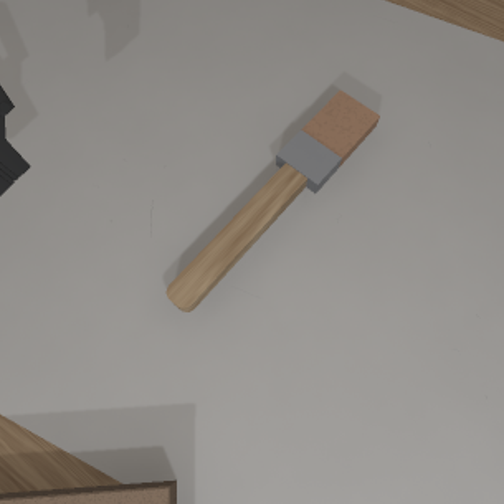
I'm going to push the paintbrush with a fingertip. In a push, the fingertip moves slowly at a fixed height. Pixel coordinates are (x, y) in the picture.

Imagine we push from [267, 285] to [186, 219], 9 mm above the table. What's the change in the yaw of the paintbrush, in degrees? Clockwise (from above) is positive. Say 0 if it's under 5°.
29
